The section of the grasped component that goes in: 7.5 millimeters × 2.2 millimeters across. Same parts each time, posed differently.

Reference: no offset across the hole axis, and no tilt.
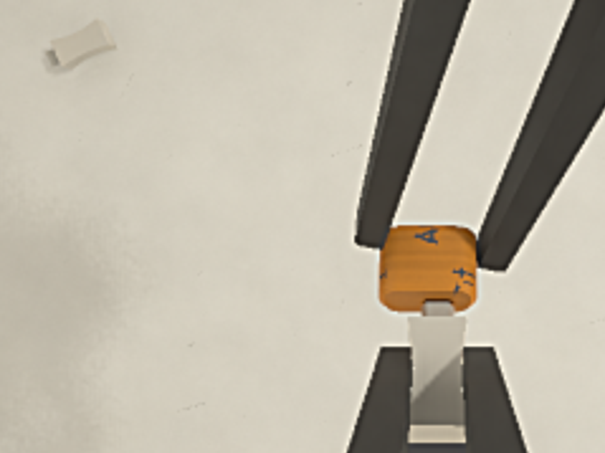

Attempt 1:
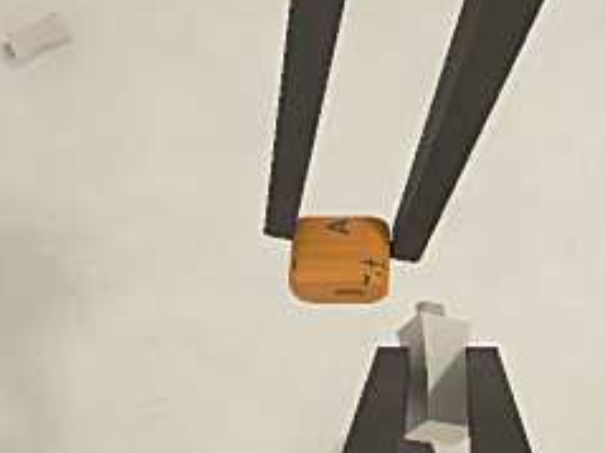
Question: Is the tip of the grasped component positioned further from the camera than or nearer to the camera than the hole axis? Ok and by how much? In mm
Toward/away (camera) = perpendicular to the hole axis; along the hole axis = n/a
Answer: Further, 1.6 mm

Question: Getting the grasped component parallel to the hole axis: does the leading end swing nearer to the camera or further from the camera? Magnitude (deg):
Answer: Nearer, 1.5°

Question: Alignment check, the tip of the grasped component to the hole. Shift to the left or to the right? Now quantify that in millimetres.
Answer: Left, 18.9 mm

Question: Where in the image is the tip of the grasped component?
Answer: [432, 304]

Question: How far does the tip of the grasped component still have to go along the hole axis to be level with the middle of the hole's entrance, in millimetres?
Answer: 1.7 mm
